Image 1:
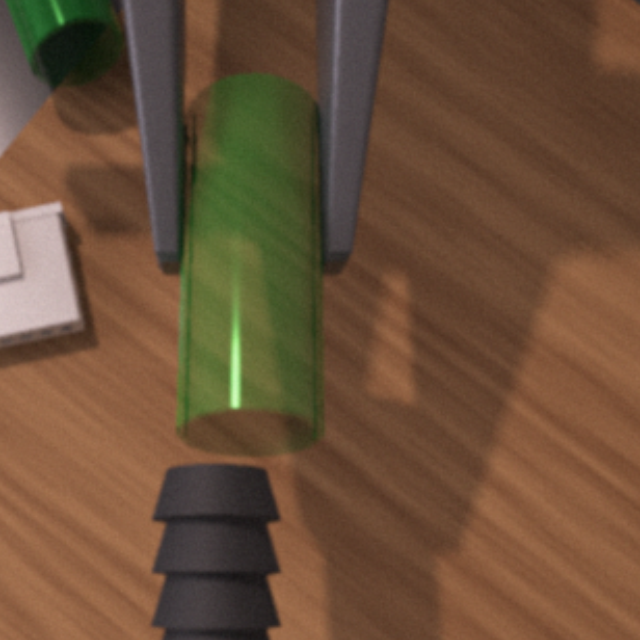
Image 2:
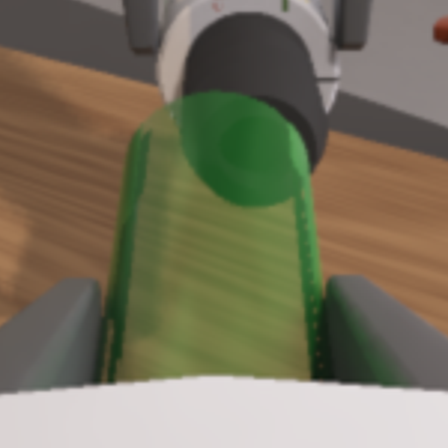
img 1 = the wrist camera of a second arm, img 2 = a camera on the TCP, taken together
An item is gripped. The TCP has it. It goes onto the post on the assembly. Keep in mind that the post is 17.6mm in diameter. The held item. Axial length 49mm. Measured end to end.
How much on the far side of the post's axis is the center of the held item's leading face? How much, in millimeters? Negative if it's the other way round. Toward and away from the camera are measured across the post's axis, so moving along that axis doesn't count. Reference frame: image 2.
0

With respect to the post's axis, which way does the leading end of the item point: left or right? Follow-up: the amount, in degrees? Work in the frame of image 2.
Right, 1°

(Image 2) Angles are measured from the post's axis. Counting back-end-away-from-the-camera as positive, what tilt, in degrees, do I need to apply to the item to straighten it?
-9 degrees

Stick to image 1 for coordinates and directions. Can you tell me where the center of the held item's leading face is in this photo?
(250,435)

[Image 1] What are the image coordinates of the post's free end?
(216,470)

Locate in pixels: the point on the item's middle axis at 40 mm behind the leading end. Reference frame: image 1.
(252,176)

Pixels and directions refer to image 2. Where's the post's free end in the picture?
(256,152)

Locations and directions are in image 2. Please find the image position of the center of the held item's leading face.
(216,172)

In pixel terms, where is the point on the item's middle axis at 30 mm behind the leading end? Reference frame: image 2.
(214,352)

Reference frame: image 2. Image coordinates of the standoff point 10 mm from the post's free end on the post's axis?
(260,188)

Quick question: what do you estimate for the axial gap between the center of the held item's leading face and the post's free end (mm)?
5 mm

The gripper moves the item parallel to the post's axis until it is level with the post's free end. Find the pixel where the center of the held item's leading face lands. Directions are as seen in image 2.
(215,155)

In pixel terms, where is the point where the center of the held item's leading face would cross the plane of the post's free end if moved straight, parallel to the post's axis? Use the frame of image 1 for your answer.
(250,471)
